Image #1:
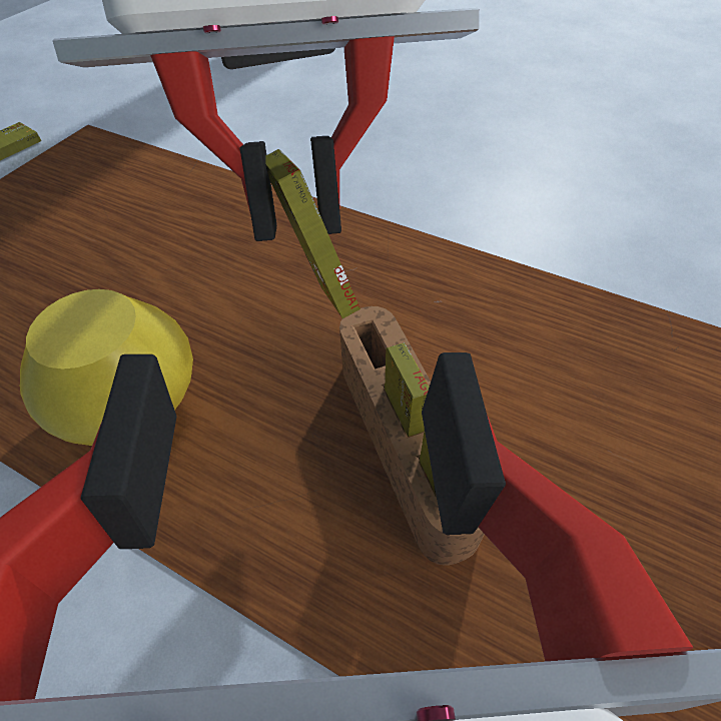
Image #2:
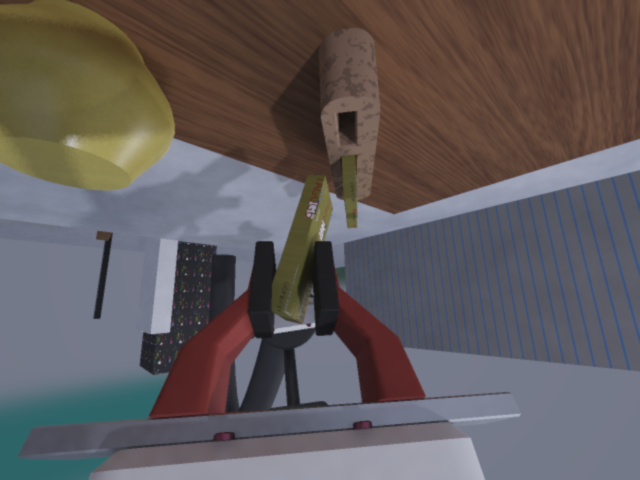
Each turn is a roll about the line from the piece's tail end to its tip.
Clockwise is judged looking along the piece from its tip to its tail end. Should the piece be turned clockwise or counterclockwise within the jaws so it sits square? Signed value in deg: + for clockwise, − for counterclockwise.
-15.5
